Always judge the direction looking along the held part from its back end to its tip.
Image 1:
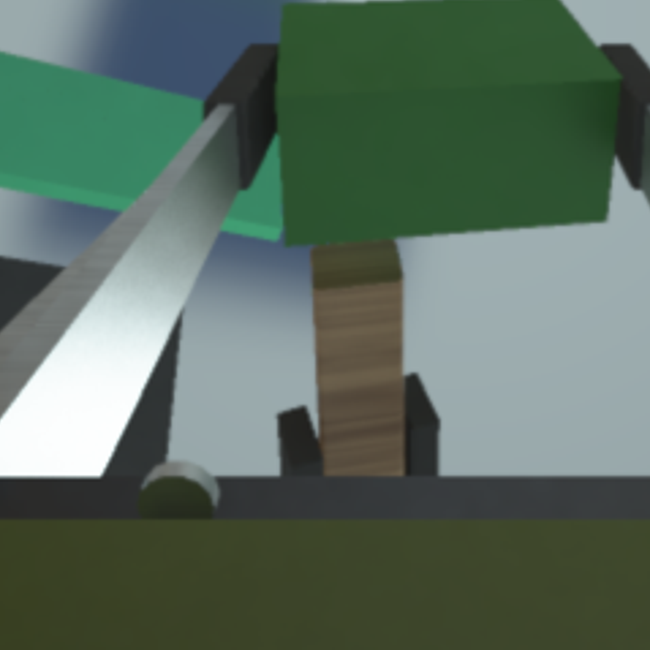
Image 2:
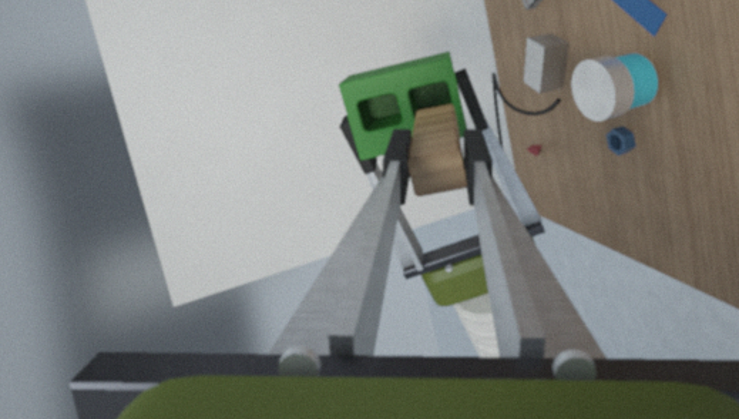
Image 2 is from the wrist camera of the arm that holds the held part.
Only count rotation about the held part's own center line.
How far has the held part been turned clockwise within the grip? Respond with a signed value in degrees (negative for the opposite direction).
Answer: -11.8
